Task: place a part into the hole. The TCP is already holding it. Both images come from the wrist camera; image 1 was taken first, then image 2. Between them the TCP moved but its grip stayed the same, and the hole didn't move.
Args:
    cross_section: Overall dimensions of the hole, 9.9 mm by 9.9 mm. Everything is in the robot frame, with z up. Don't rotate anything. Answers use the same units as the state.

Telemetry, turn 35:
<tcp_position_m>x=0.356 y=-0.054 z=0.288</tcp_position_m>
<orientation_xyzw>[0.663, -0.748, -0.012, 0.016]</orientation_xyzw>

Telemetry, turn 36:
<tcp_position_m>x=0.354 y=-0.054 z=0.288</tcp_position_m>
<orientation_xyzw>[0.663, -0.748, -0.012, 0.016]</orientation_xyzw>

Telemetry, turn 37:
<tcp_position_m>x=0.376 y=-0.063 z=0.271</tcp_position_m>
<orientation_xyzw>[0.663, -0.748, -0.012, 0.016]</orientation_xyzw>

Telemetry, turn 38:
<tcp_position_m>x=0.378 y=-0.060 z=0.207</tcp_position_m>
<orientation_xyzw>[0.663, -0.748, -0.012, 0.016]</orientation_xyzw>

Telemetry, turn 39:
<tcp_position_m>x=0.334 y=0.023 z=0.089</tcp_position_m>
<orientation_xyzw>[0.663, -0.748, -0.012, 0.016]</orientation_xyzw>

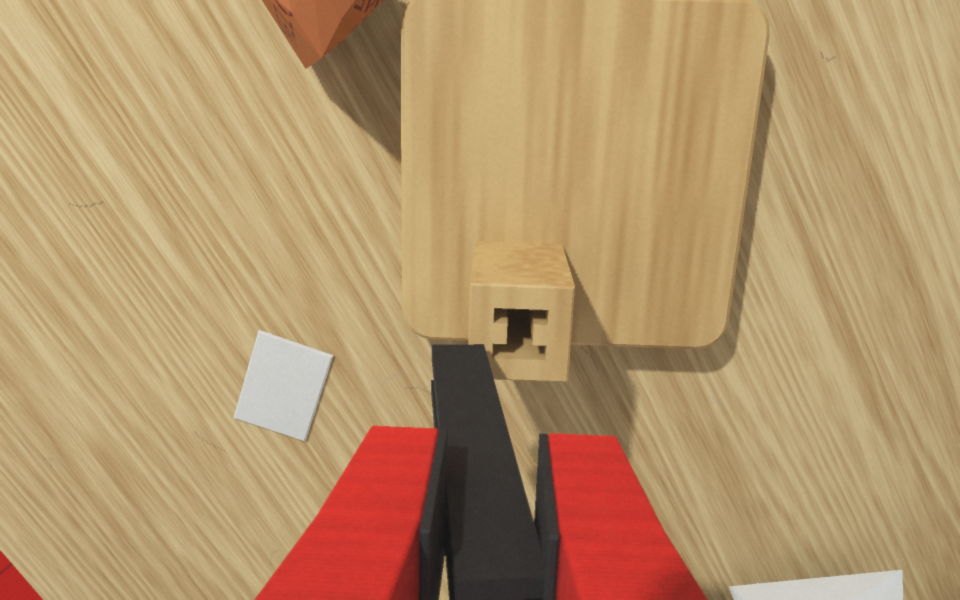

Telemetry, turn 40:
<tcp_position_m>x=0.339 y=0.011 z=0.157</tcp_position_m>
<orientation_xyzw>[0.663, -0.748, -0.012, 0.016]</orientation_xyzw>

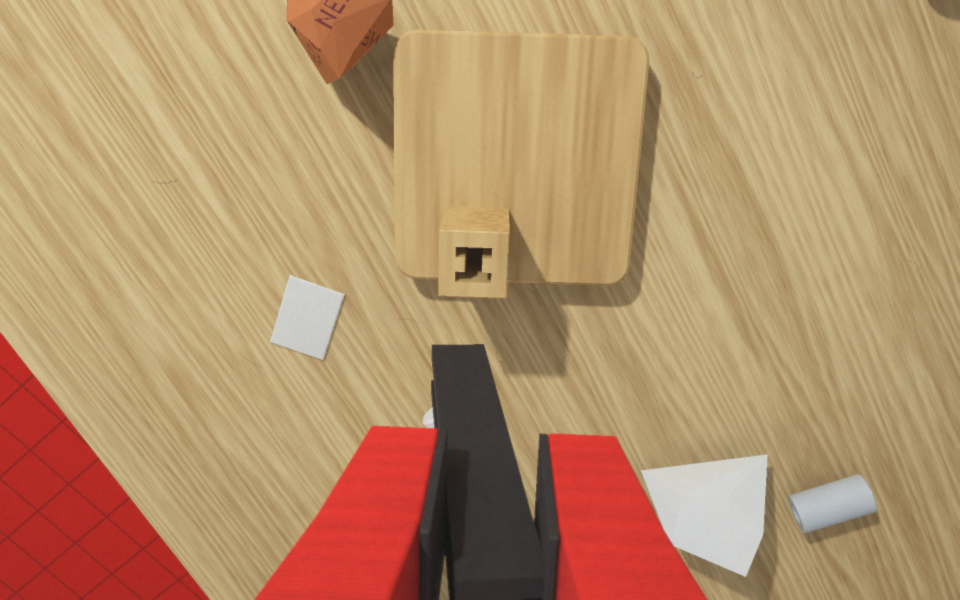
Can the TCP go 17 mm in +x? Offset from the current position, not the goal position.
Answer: x=0.017 y=0.000 z=0.000
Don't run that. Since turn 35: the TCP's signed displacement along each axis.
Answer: x=-0.017 y=0.065 z=-0.131
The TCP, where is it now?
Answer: x=0.339 y=0.011 z=0.157
